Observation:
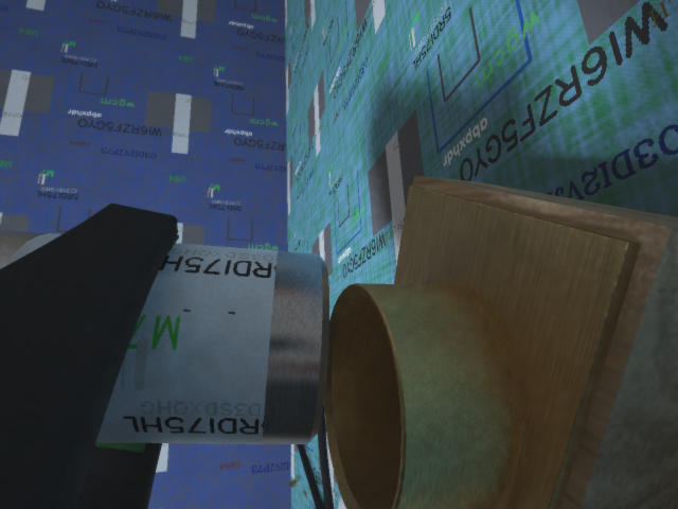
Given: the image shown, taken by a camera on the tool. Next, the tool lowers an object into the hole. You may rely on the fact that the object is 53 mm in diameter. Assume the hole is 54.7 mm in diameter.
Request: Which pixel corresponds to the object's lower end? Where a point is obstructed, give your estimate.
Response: (318, 344)
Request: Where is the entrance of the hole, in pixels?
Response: (352, 398)
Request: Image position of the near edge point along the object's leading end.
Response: (329, 336)
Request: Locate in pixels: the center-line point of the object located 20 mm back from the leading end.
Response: (248, 341)
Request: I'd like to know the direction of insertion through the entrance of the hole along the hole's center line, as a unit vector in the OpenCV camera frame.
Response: [0.96, 0.04, 0.29]
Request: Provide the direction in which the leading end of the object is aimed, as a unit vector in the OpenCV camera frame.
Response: [0.99, 0.08, 0.14]
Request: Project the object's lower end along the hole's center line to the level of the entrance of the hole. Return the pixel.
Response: (339, 344)
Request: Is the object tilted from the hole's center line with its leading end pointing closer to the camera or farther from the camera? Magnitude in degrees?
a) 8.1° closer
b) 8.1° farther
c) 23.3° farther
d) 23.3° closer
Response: a
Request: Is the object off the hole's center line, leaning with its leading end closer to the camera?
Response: Yes
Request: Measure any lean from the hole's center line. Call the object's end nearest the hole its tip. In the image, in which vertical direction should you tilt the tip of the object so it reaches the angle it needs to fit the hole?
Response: Up
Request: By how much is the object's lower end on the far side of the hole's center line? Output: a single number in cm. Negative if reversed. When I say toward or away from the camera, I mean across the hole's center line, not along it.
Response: 0.98
